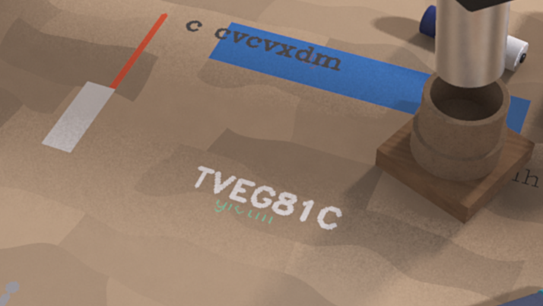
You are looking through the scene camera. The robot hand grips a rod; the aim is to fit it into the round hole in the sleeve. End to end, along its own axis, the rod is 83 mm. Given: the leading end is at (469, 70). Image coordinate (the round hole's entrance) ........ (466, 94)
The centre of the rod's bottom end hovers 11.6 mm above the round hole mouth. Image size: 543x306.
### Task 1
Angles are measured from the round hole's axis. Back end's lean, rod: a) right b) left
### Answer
b
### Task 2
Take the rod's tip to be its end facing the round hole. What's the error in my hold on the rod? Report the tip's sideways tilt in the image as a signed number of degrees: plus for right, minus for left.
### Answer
6°
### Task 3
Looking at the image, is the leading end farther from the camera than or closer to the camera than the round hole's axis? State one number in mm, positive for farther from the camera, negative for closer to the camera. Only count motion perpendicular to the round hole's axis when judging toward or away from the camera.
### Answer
1.7
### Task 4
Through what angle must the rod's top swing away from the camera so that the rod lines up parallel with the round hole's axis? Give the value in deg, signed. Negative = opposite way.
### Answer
-5
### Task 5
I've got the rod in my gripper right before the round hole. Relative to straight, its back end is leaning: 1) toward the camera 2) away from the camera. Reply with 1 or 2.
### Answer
2
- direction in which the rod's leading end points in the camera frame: [0.11, 0.70, 0.70]
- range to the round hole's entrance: 39.4 cm
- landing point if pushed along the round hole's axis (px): (465, 91)
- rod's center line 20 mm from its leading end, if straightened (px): (477, 31)
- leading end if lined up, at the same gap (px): (470, 73)
